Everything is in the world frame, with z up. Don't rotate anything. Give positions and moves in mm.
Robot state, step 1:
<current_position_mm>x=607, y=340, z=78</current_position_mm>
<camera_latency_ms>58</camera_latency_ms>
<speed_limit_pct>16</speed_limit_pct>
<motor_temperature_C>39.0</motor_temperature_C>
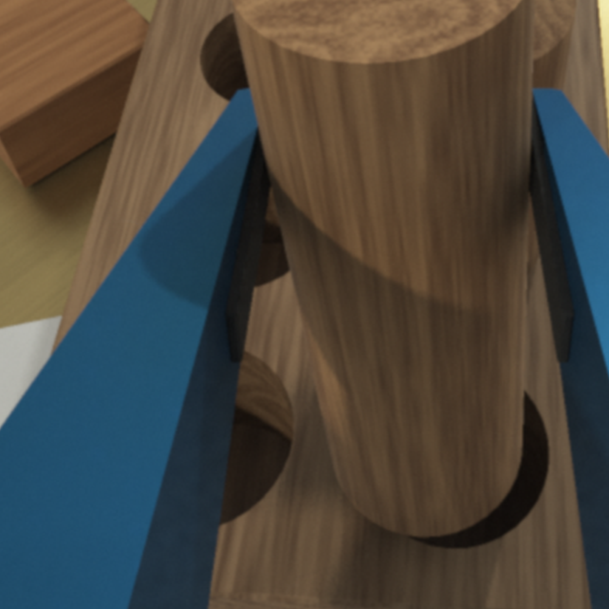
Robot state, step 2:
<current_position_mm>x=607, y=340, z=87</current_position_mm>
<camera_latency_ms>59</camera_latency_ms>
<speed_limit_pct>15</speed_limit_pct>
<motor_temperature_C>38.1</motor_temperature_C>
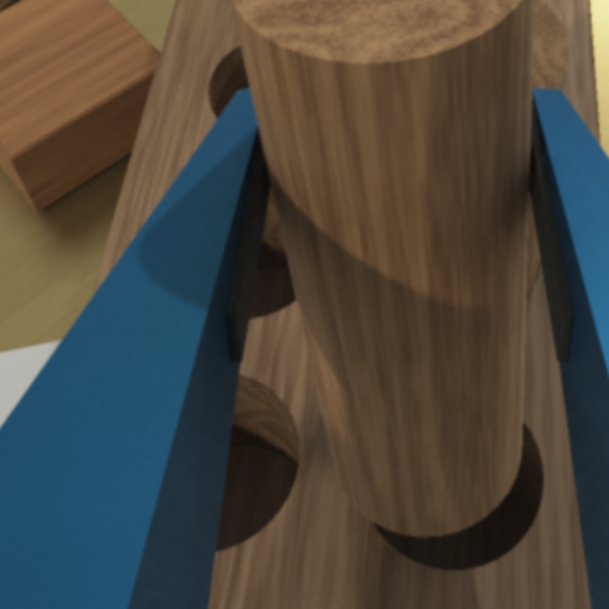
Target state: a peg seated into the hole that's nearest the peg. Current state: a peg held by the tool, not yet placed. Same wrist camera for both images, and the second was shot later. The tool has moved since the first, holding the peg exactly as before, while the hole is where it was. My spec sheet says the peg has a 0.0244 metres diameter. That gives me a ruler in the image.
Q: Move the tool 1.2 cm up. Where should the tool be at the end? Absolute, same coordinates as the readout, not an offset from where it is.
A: x=607, y=340, z=99
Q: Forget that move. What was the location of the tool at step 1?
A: x=607, y=340, z=78
